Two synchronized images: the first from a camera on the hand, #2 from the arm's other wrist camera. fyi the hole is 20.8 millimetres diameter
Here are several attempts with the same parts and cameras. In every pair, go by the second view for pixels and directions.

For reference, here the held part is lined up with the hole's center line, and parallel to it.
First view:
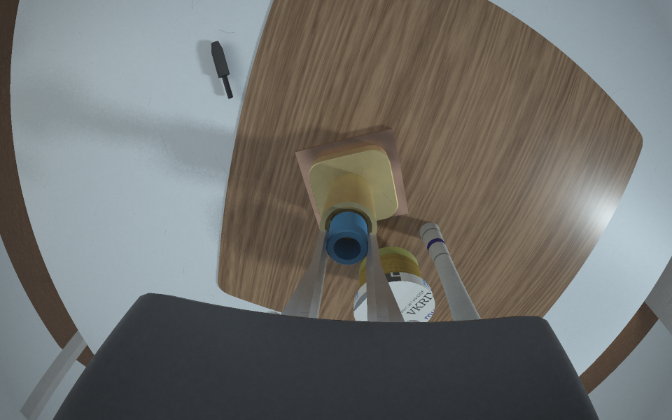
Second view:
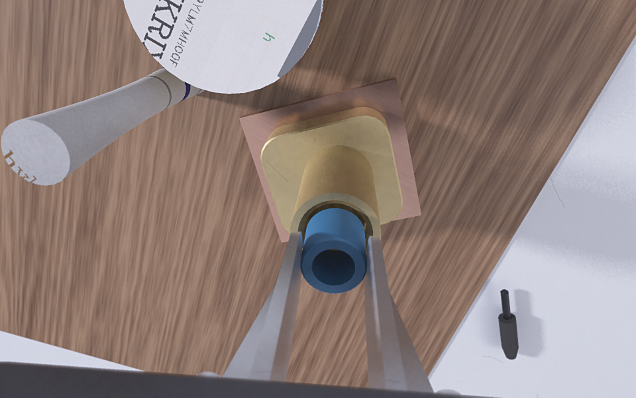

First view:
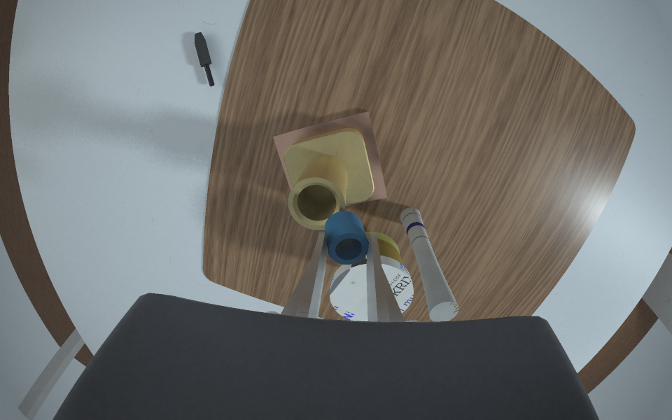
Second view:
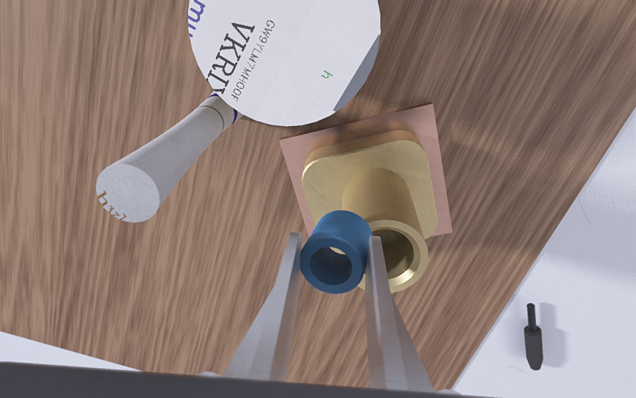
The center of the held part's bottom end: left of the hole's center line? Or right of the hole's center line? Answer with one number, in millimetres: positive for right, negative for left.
-13.2
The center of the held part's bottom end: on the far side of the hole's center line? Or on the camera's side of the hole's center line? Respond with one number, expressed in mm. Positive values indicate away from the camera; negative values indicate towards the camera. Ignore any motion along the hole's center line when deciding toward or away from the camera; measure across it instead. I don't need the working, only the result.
-11.7
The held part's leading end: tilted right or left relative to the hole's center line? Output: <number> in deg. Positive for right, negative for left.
10

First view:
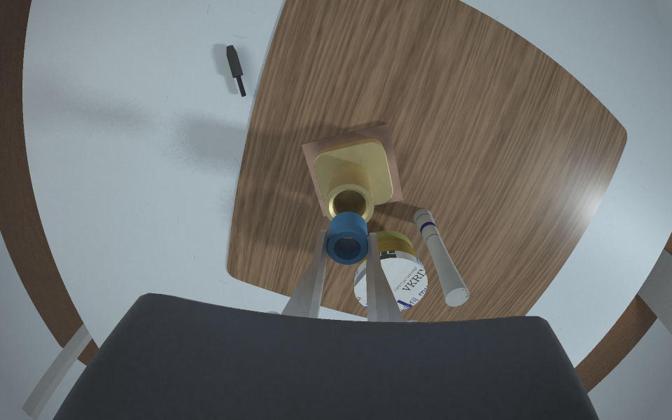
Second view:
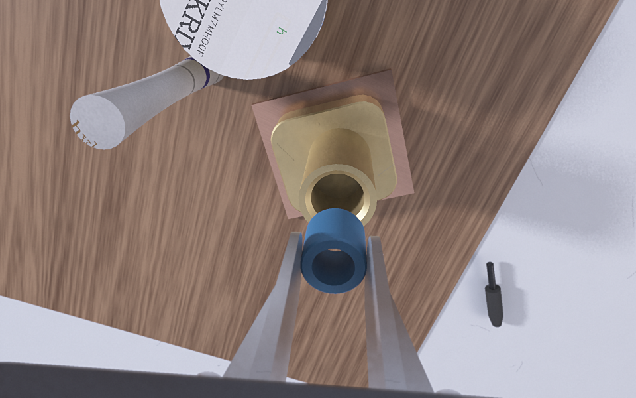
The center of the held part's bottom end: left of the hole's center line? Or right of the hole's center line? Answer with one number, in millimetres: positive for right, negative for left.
-0.1
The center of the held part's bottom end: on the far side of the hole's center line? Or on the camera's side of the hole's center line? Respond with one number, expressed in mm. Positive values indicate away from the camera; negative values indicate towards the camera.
0.0
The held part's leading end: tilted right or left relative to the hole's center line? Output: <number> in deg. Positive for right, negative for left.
0

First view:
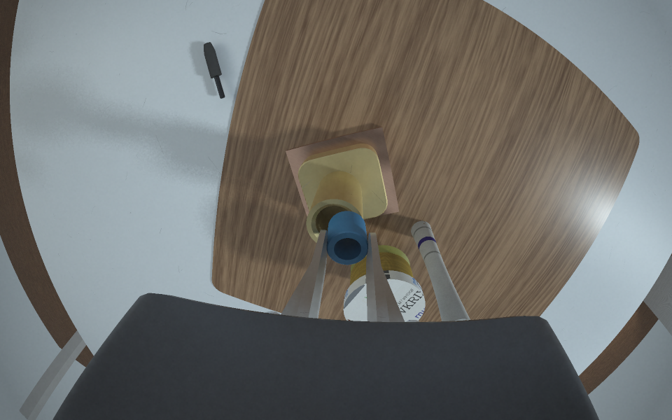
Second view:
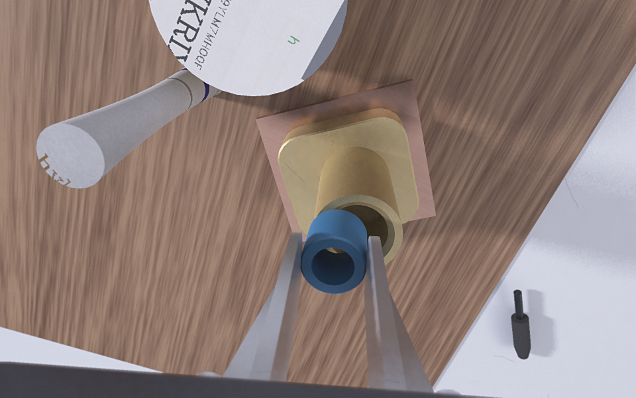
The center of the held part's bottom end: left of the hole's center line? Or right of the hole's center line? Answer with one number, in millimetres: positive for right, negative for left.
-6.4
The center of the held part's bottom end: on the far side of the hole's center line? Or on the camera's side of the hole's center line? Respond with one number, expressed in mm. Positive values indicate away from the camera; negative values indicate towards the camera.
-0.4
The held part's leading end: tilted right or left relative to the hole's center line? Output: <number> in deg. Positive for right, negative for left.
3
